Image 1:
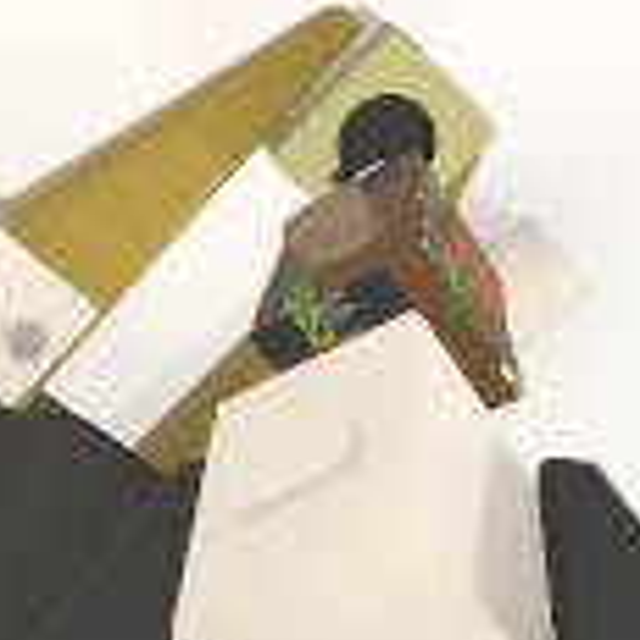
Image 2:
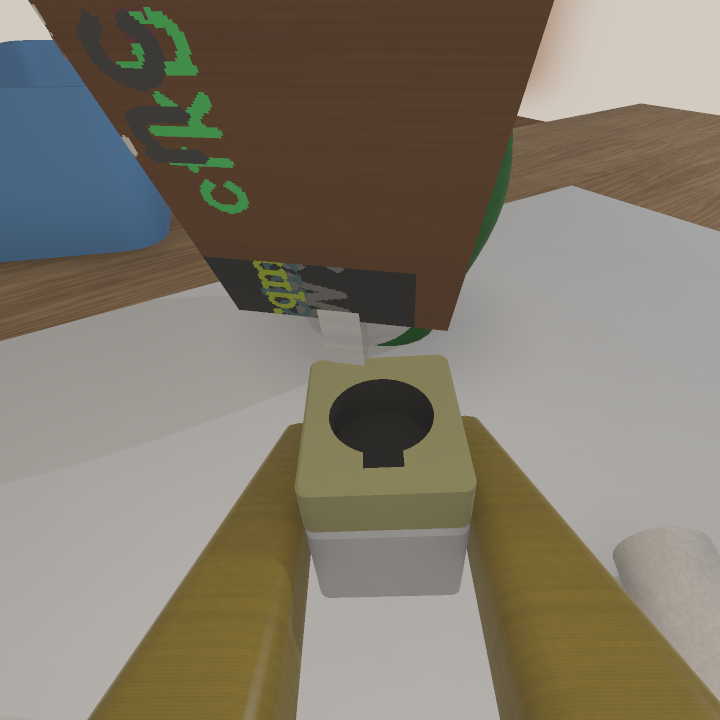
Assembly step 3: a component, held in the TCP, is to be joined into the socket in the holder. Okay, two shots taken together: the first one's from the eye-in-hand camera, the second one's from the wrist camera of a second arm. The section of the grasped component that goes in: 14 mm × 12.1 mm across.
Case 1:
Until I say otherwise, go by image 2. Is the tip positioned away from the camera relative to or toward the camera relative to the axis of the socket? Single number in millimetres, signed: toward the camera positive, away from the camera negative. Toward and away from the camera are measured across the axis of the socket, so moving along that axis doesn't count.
5
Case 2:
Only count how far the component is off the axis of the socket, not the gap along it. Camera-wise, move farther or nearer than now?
Farther
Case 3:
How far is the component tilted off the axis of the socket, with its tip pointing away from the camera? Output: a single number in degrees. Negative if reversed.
19
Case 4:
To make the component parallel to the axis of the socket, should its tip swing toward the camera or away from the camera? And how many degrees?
19° toward
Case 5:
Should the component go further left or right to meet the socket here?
right
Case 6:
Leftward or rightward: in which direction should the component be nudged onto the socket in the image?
Rightward
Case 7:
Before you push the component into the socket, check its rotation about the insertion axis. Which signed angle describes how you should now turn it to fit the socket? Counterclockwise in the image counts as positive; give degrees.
+12°
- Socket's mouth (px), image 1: (387, 144)
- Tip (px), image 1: (392, 204)
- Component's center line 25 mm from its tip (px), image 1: (390, 317)
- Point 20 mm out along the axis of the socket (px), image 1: (425, 181)
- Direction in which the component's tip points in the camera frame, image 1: [-0.01, -0.50, 0.87]
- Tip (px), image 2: (363, 296)
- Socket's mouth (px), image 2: (381, 413)
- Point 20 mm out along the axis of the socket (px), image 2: (374, 277)
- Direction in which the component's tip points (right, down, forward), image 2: [0.08, 0.53, 0.84]
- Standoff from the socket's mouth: 21 mm
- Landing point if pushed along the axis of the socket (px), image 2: (373, 441)
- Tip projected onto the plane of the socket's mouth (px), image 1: (356, 163)
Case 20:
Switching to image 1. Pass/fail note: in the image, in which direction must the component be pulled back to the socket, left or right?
Right
